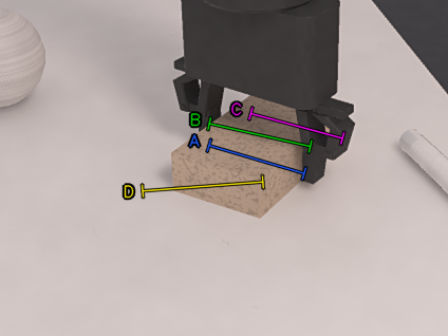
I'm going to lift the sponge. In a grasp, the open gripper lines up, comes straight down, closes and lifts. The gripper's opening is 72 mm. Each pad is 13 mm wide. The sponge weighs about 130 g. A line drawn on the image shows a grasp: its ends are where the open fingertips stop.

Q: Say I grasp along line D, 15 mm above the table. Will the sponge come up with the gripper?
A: No.
